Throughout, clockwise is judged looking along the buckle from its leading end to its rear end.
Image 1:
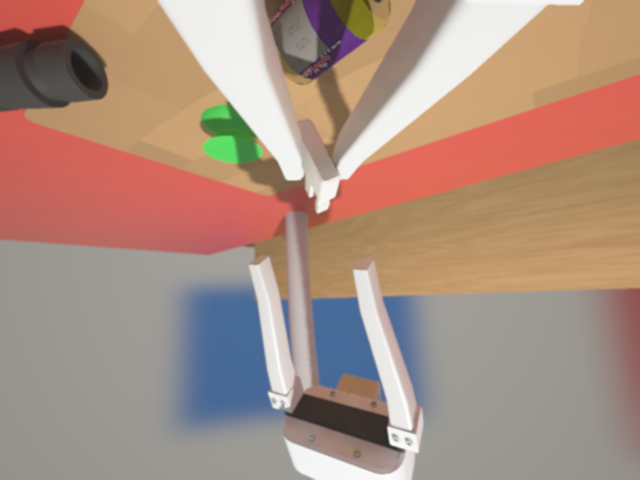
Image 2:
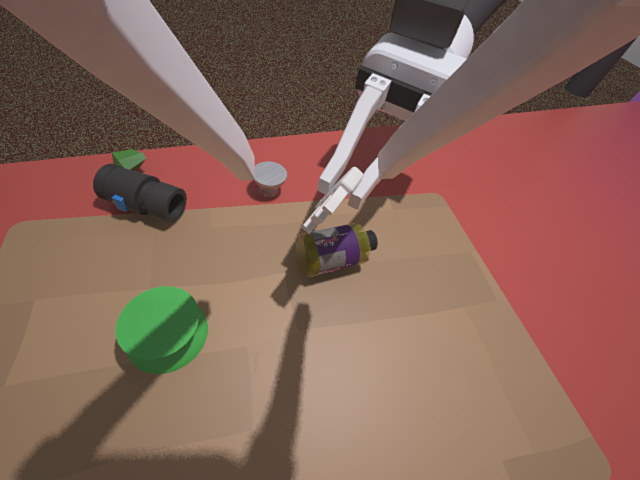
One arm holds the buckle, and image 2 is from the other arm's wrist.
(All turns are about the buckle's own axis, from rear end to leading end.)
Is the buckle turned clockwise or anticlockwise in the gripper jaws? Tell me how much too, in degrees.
23 deg clockwise

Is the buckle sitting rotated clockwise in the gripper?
Yes
